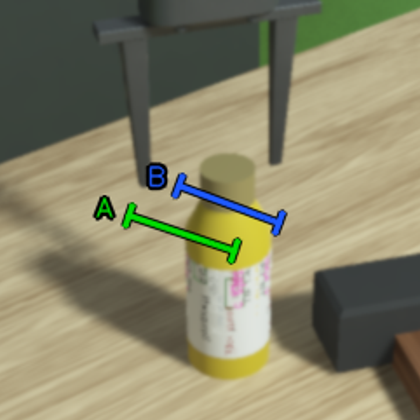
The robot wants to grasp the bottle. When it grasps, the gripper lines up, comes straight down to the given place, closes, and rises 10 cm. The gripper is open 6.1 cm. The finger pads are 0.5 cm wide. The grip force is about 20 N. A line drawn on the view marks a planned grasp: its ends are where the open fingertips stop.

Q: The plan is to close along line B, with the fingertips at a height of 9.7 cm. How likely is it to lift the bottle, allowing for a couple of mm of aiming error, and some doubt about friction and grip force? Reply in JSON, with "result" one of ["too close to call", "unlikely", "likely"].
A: {"result": "likely"}
